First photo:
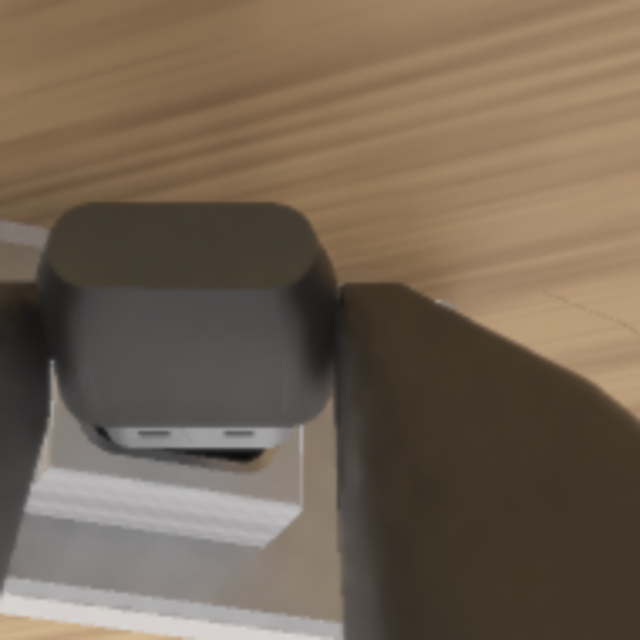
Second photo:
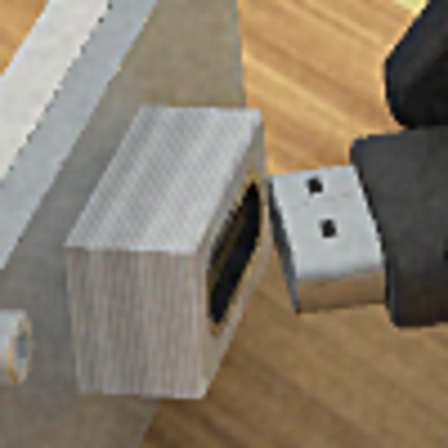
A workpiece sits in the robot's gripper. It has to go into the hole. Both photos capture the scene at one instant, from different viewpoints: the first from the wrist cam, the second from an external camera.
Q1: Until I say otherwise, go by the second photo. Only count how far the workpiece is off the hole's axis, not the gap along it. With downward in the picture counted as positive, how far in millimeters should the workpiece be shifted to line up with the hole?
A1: +0.8 mm
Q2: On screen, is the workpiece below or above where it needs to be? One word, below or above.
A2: above
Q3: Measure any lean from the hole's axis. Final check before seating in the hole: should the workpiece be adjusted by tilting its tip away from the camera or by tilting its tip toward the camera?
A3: It should be adjusted by tilting its tip 18.2° away from the camera.
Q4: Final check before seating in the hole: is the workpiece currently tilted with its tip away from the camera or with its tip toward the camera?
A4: It is tilted with its tip 18.2° toward the camera.
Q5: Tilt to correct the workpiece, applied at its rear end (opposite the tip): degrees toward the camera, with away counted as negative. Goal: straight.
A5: 18.2°
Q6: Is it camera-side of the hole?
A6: Yes.
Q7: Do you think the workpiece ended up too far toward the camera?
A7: Yes
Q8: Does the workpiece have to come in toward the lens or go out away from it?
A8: out
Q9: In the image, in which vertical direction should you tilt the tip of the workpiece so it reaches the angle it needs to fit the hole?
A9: Up
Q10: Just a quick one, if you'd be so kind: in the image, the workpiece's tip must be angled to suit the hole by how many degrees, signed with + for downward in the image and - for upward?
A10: -10.7°
